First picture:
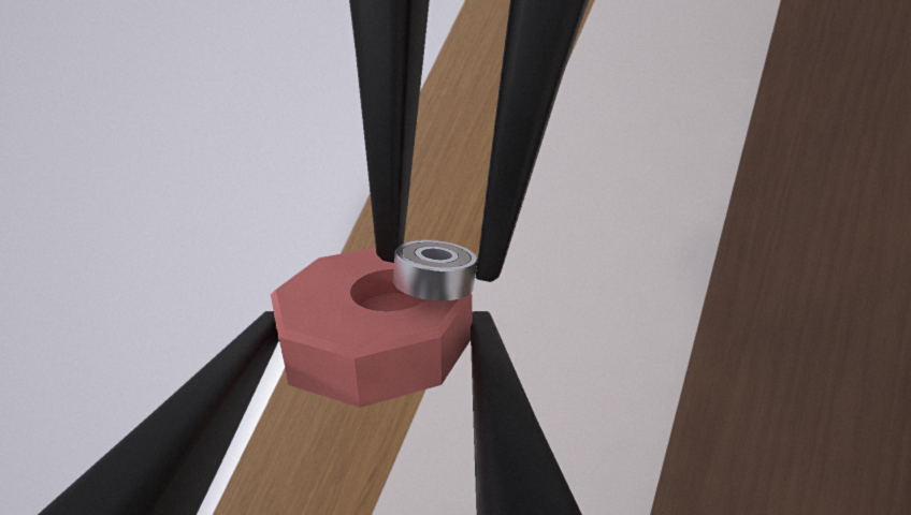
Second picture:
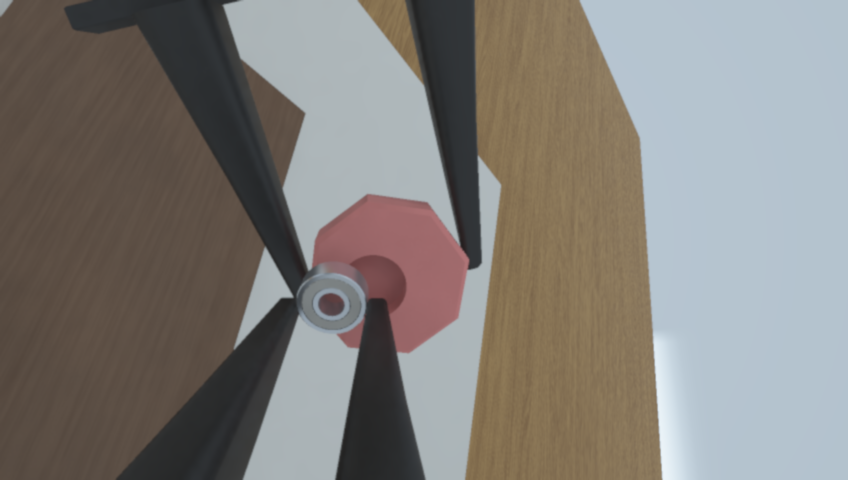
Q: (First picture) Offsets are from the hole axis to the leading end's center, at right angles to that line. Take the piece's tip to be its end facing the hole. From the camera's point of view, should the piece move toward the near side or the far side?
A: Toward the far side.
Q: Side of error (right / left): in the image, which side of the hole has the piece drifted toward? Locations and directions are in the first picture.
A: Right
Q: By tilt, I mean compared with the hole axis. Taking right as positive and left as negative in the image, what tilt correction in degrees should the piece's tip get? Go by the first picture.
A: 7°
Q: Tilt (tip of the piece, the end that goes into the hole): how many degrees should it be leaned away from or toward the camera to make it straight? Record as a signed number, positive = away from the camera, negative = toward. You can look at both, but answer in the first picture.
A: 7°
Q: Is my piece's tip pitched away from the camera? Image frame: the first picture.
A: No.
